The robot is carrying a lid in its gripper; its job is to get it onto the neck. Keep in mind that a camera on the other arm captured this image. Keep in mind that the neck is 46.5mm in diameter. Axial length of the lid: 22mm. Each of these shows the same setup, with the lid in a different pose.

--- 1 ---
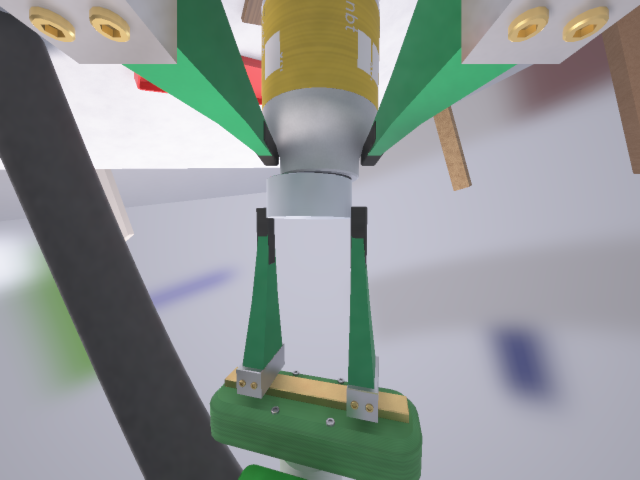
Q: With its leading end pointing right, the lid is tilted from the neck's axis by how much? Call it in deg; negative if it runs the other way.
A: 0.0
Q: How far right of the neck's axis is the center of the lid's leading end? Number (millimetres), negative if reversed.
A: -5.9
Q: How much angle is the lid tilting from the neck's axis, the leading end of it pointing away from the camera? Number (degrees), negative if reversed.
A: 0.0
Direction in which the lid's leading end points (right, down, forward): [0.01, -1.00, -0.06]

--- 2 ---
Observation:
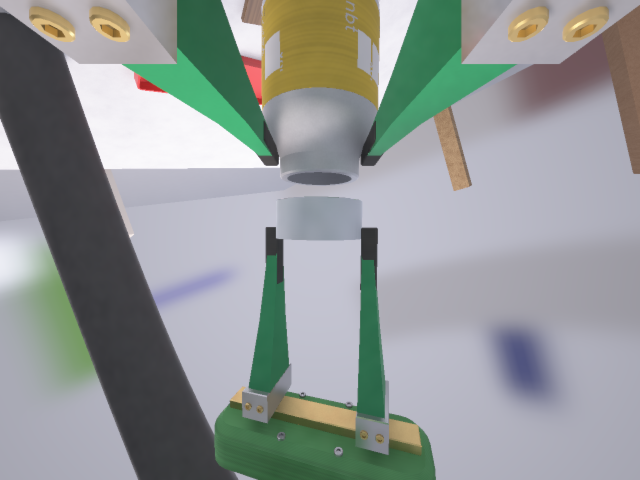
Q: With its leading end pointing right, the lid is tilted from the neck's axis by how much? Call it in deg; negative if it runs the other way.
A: 0.0
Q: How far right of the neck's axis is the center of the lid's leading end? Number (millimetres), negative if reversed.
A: 0.0
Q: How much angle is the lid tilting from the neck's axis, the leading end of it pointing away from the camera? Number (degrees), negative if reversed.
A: 0.0
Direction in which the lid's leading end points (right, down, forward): [0.01, -1.00, -0.06]
